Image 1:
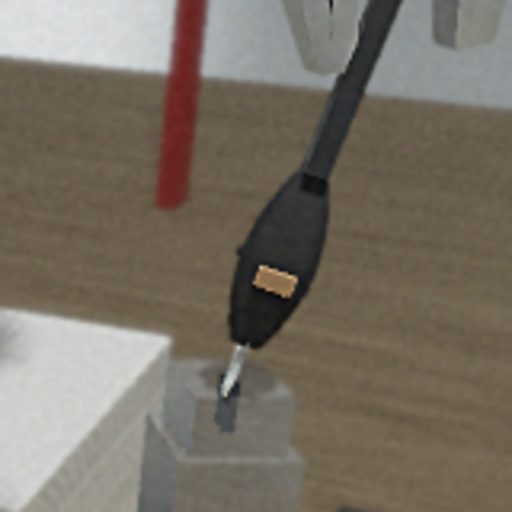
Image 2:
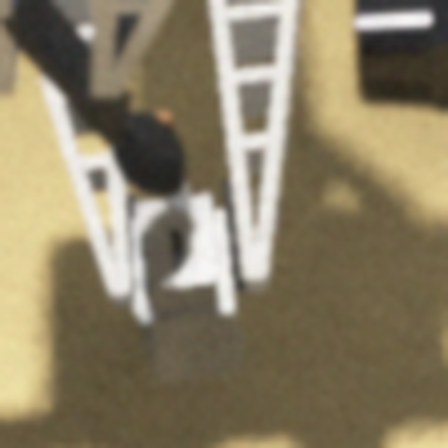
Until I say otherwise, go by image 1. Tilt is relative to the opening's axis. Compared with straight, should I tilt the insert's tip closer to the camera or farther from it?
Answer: Farther from the camera.
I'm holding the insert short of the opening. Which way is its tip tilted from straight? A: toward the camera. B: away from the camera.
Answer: A
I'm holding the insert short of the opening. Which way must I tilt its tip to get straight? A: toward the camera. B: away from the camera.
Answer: B
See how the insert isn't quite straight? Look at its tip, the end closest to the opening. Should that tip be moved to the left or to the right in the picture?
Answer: Right
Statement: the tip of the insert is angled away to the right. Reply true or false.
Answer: false
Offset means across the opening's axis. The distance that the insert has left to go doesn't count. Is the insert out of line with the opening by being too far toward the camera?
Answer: Yes
